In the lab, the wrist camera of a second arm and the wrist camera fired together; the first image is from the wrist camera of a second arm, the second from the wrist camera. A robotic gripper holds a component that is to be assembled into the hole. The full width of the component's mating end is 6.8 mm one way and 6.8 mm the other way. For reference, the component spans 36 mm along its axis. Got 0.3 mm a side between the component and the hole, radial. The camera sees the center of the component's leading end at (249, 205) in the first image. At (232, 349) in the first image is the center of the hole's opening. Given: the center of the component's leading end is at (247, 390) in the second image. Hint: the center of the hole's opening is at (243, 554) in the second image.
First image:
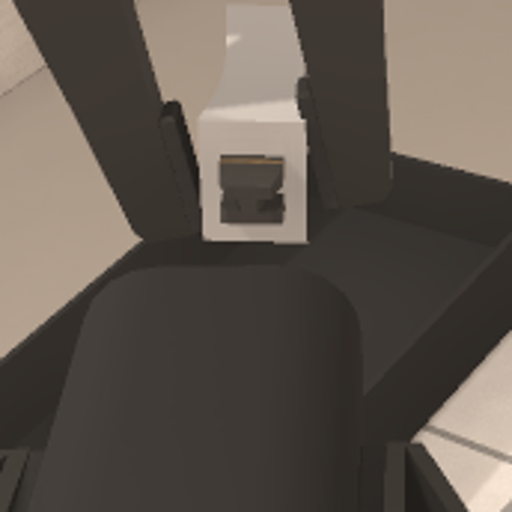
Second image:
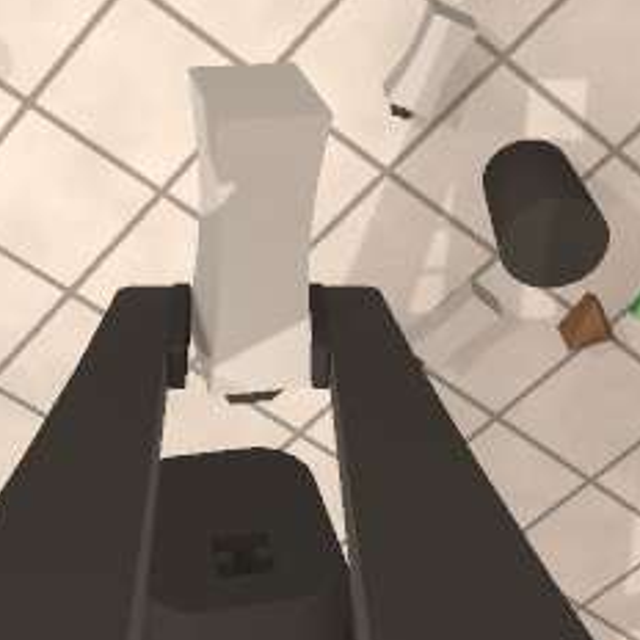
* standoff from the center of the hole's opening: 25.3 mm
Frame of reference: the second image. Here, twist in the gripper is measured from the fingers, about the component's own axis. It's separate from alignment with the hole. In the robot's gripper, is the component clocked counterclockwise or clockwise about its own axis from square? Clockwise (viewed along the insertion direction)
counterclockwise
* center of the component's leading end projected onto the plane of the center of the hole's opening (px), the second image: (247, 566)
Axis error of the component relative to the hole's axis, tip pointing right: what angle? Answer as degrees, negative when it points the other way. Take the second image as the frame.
-2
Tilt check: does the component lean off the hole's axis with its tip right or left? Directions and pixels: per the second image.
left
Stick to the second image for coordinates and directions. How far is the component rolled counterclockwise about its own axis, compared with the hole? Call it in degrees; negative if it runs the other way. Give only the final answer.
2
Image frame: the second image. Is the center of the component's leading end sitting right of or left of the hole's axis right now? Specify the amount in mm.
right, 0.4 mm
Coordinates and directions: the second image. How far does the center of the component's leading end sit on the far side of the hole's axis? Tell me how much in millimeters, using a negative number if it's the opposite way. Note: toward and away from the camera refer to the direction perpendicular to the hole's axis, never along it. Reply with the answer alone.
-2.2
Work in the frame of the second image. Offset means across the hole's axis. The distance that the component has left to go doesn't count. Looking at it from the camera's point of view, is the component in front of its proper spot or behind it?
front
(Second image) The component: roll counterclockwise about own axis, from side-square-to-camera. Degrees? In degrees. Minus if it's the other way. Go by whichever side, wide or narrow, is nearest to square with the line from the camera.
13
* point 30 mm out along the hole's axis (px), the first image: (253, 203)
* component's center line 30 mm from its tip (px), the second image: (255, 147)
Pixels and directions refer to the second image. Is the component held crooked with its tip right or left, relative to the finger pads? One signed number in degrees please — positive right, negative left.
-2
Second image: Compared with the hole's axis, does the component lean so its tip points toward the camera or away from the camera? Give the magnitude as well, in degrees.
away, 2°
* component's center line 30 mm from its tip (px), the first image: (271, 83)
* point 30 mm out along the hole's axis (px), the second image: (243, 344)
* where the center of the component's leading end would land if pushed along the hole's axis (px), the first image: (231, 329)
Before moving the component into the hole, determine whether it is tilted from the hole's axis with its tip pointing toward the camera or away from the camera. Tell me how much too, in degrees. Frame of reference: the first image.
away, 2°
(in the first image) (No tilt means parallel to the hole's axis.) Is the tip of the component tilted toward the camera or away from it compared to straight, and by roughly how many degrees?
Away from the camera, 2°
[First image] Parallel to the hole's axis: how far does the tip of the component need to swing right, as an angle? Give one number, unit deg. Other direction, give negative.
1
